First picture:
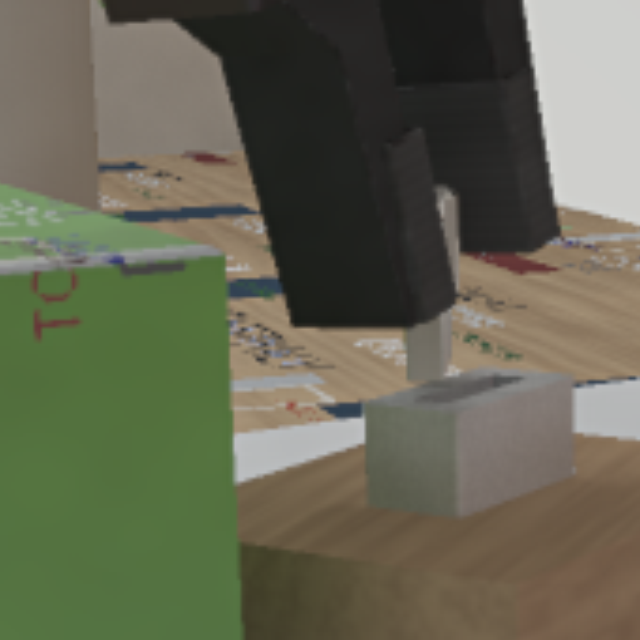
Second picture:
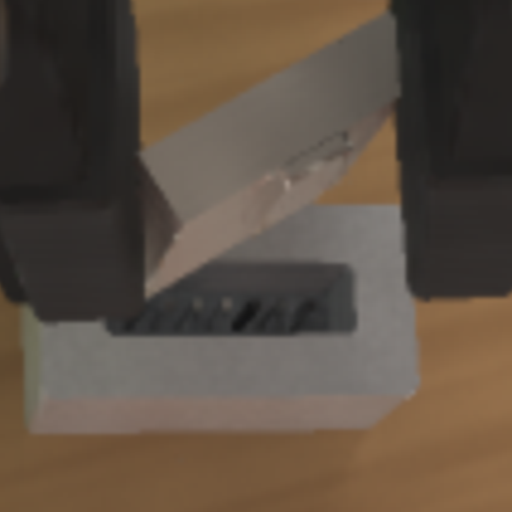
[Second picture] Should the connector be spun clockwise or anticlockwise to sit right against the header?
clockwise

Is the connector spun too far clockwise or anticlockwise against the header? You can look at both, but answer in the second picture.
anticlockwise

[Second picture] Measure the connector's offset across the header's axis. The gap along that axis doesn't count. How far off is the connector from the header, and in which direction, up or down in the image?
5.4 mm up

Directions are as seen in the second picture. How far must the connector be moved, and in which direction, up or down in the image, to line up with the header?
5.4 mm down

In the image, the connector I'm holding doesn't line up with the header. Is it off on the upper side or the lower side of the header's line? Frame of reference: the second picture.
upper

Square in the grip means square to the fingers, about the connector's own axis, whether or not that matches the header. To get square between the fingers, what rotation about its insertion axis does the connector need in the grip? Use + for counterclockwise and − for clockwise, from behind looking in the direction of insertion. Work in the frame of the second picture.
-30.5°

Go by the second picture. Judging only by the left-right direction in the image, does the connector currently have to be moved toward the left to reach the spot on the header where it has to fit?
No

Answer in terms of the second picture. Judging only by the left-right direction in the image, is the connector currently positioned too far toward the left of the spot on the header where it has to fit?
Yes
